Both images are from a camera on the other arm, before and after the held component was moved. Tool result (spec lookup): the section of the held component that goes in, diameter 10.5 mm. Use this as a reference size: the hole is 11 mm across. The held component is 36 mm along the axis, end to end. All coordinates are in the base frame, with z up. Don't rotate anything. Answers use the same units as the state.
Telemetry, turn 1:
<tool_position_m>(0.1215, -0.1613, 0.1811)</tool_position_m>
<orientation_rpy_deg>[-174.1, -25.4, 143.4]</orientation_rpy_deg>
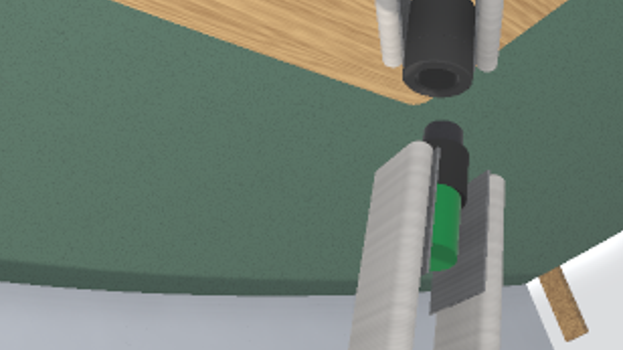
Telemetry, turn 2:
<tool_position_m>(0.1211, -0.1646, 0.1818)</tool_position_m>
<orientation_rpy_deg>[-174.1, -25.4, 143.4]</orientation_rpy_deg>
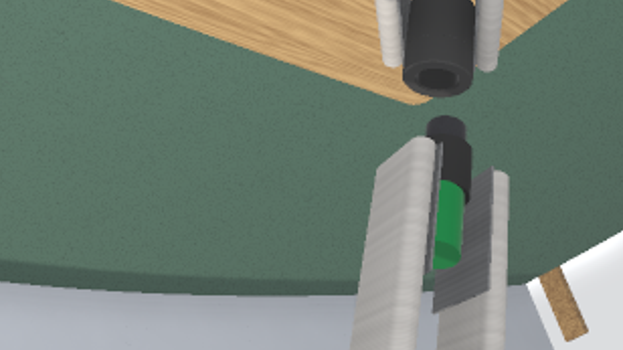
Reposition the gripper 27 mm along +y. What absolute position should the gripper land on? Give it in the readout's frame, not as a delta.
(0.1211, -0.1376, 0.1818)
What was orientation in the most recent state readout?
[-174.1, -25.4, 143.4]
